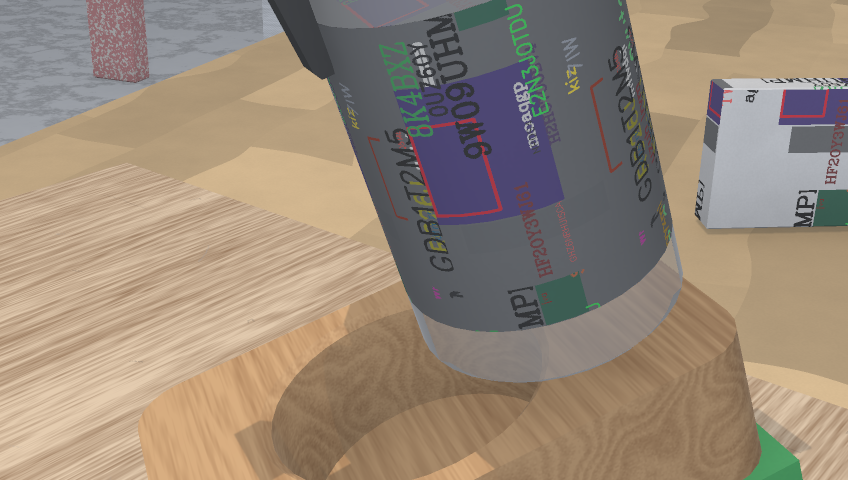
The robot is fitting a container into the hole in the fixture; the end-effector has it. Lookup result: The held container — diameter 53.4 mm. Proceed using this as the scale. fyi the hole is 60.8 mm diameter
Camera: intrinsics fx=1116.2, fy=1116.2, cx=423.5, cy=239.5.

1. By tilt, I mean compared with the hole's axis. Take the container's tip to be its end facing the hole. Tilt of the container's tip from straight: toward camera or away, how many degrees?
Away, 2°

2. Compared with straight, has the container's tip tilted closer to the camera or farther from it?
Farther from the camera.

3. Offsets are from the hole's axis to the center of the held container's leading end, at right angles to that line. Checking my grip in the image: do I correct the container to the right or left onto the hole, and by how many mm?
Left, 34.7 mm

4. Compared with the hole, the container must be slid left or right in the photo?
Left

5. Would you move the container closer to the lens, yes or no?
No

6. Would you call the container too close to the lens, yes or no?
Yes
